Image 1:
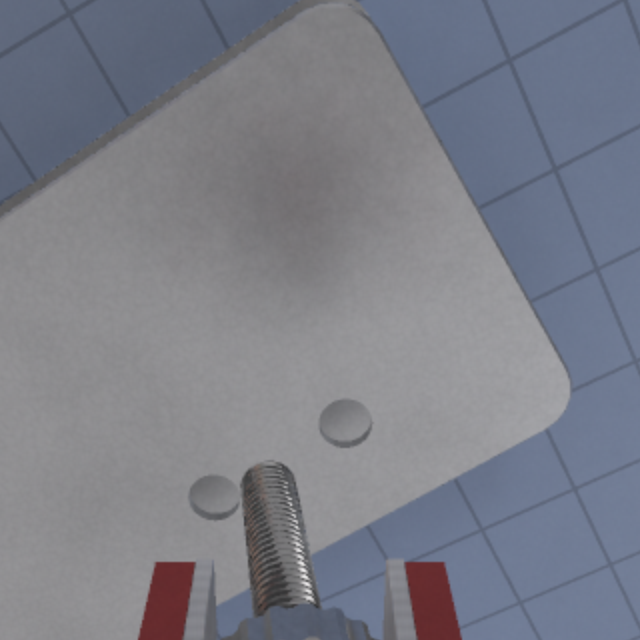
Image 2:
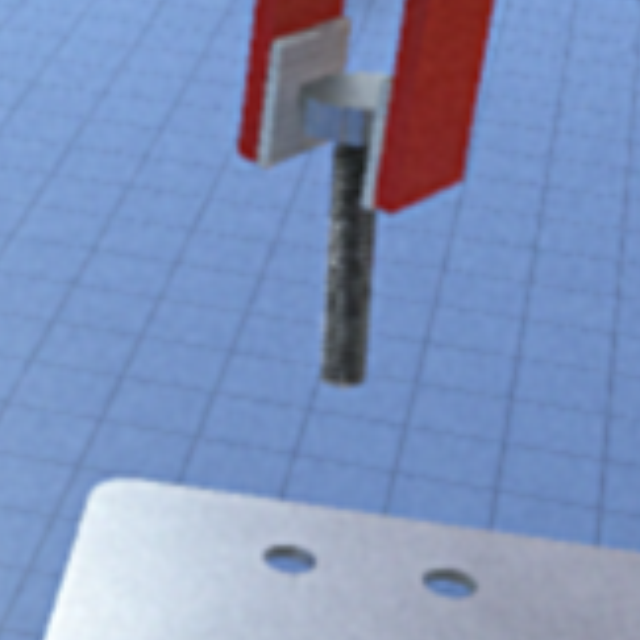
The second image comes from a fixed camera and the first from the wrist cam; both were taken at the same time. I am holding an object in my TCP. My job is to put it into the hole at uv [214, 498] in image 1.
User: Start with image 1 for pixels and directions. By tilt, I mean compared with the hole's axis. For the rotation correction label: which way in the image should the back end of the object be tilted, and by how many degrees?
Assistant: Left, 5°
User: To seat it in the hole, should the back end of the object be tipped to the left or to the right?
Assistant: left
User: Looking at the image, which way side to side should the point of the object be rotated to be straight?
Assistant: Right
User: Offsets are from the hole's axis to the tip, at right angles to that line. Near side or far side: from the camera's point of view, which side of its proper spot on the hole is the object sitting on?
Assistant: Near side
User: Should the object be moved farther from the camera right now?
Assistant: Yes
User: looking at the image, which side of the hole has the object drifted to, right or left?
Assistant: right
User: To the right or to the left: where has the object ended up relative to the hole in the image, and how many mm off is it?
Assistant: To the right, 6 mm
